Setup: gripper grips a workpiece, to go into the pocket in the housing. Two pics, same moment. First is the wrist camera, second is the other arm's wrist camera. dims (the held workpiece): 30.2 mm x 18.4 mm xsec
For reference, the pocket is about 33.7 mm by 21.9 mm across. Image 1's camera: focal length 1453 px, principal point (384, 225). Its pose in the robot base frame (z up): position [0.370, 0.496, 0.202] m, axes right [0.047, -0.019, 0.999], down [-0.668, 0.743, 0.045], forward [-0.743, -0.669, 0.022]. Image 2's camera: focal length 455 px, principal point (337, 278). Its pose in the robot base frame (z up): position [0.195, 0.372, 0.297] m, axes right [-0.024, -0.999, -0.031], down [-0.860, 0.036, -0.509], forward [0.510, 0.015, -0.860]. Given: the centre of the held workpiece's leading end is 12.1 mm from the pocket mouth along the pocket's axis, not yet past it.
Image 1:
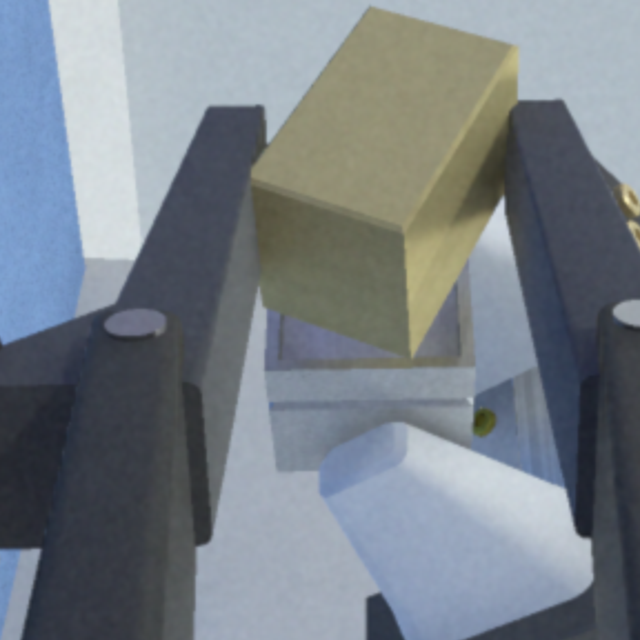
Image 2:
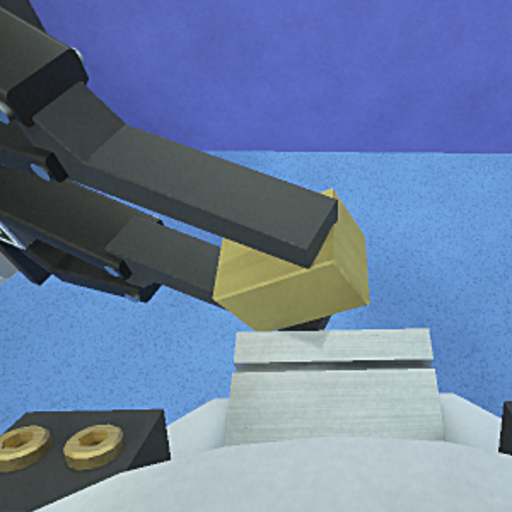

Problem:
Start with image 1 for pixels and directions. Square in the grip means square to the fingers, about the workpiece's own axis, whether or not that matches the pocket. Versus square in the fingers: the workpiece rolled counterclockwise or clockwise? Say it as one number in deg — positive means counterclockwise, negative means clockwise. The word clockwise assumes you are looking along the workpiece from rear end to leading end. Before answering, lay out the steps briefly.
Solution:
Across its leading end, its midline runs from (327, 220) to (461, 263)
Square in the fingers, that would run from (319, 244) to (468, 238)
So it's rolled about 26° clockwise
Answer: -26
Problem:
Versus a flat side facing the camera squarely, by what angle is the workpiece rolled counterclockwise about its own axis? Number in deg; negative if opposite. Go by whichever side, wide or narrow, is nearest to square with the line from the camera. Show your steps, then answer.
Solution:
Across its leading end, its midline runs from (327, 220) to (461, 263)
Square to the camera, that would run from (319, 246) to (467, 237)
So it's rolled about 28° clockwise
Answer: -28
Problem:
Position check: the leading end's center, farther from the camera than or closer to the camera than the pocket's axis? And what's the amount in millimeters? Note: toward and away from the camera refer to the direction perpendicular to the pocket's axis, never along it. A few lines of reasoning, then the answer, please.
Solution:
Image 1: leading end at (393, 241), pocket at (368, 251)
Image 2: leading end at (292, 303), pocket at (333, 357)
Let g be the gap along the axis, d the offset away from image 1's camera, and s the offset to the right in image 1
s ≈ 3.0 mm
In image 1 it looks 1.1 mm out along the axis: 0.66 g + 0.75 d - 0.01 s = 1.1
In image 2 it looks 12.3 mm out along the axis: 0.91 g + 0.41 s = 12.3
Solving: g = 12.2 mm, d = -9.2 mm
Answer: 9.2 mm closer
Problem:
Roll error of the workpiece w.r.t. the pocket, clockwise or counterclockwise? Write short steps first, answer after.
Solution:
Across its leading end, its midline runs from (327, 220) to (461, 263)
Matched to the pocket, that would run from (319, 244) to (468, 238)
So it's rolled about 26° clockwise
Answer: Clockwise
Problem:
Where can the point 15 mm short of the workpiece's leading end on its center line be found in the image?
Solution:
(387, 151)
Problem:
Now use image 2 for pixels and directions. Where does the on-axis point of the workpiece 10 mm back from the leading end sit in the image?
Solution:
(293, 267)
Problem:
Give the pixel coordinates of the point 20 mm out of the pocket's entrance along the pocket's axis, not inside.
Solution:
(332, 280)
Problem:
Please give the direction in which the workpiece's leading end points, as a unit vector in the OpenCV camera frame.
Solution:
[0.02, 0.81, -0.59]
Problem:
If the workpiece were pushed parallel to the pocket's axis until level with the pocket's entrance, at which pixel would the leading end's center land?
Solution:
(290, 352)
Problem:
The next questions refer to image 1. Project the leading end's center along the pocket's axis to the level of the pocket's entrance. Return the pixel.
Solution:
(394, 306)
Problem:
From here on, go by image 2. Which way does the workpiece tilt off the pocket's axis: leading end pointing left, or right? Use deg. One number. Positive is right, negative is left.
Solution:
0
